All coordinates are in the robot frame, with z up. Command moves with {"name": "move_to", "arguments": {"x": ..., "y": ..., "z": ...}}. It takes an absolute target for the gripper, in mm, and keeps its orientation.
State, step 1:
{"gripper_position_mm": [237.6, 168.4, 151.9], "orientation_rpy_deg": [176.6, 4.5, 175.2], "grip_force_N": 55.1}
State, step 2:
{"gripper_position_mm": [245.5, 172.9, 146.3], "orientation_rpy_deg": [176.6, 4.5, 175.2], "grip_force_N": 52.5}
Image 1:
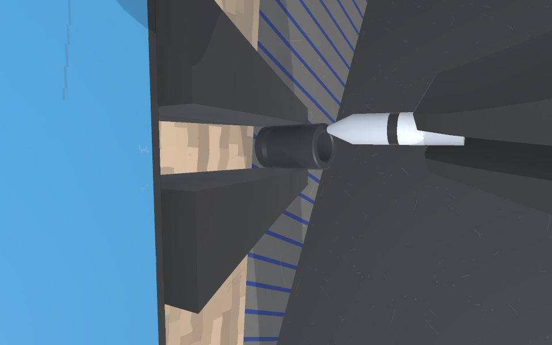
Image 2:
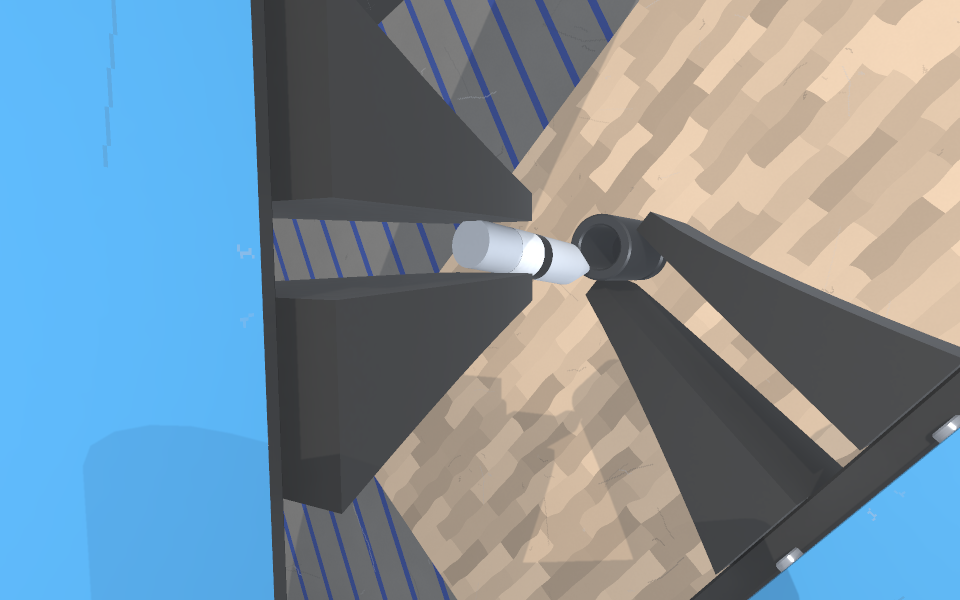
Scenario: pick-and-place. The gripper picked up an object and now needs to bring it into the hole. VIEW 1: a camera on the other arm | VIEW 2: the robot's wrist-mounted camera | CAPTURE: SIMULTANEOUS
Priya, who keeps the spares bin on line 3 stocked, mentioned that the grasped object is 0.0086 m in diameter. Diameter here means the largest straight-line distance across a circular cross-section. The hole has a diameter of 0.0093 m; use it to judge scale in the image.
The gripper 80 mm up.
{"name": "move_to", "arguments": {"x": 245.5, "y": 172.9, "z": 226.3}}
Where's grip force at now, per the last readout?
52.5 N
